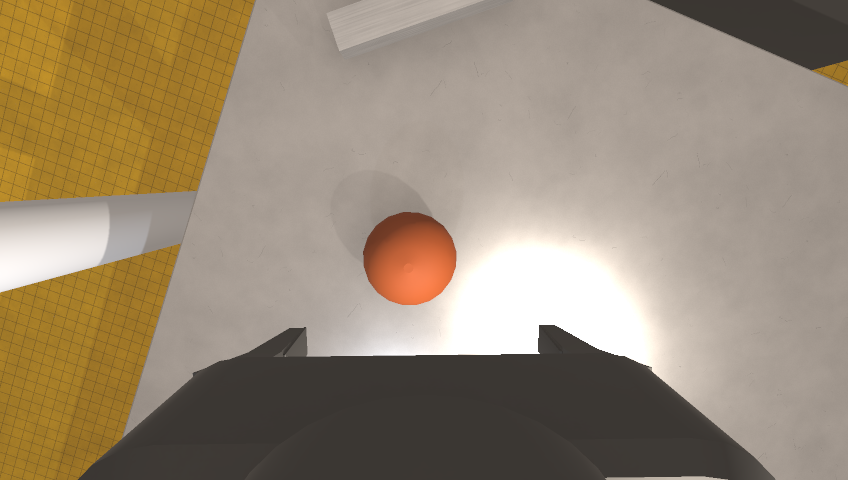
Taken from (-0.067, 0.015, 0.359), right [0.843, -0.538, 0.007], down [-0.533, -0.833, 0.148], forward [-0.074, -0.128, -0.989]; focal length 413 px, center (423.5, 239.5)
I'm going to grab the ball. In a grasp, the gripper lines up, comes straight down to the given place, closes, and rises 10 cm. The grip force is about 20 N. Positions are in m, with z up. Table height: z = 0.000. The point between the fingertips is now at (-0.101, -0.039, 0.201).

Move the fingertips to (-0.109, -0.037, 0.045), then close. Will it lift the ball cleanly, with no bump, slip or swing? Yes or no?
Yes
